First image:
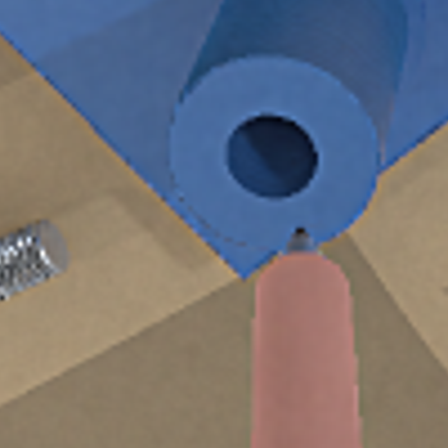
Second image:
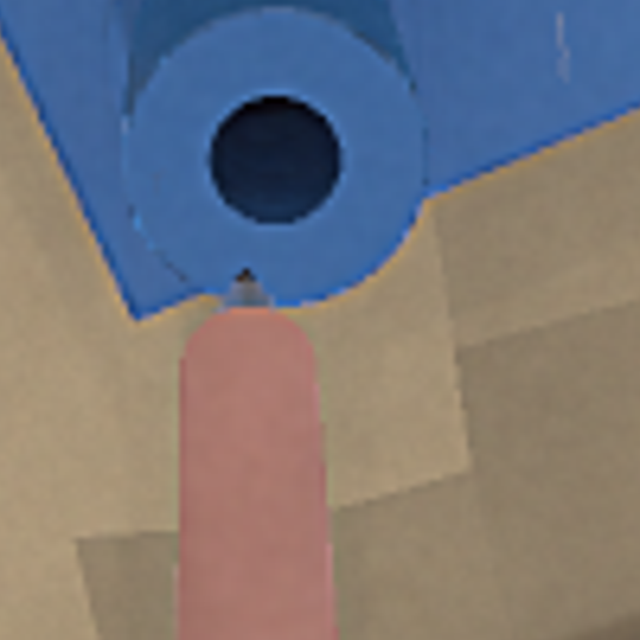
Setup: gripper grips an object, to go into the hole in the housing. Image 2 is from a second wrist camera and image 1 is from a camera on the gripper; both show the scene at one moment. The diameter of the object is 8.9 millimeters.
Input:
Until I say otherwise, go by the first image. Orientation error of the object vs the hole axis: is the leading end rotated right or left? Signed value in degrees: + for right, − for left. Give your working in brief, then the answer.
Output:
Leading end at (300, 231)
30 mm back along its center line: (304, 379)
If it were straight, that would be at (255, 392)
The difference has a component of 43.5 px right
At about 11.63 px/mm, that's 43.5 / 11.63 = 3.7 mm
Its tail end leans asin(3.7 / 30) = 7° that way, so its leading end points left
So: -7

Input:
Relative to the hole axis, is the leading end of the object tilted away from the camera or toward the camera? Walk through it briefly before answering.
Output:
If it were straight, the object would be seen about 29° from end-on
It's seen about 25° from end-on
Its tail end leans 29 - 25 = 4° toward the camera, so its leading end points away from the camera
So: away
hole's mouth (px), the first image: (271, 157)
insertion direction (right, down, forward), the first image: [0.15, -0.38, 0.91]
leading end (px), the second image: (245, 275)
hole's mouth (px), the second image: (275, 160)
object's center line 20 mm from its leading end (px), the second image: (249, 410)
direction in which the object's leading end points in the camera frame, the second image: [0.00, -0.34, 0.94]
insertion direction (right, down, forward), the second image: [0.00, -0.20, 0.98]
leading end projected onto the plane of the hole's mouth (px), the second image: (242, 219)
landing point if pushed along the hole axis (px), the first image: (318, 166)

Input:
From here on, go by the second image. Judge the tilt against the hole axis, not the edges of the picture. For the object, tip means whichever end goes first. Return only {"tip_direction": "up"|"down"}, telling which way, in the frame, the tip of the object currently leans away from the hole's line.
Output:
{"tip_direction": "up"}
